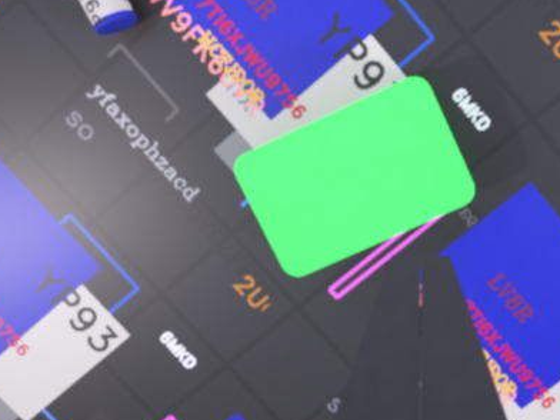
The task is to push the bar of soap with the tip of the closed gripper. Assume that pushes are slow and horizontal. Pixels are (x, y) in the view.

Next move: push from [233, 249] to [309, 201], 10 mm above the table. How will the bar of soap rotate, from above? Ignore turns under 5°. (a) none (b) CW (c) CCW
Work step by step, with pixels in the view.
In the view, it goes mostly right.
The center of mass is at [357, 173].
The push's line passes through the center of mass.
Pushing right, through the center of mass, slides it with almost no turn.
Answer: a
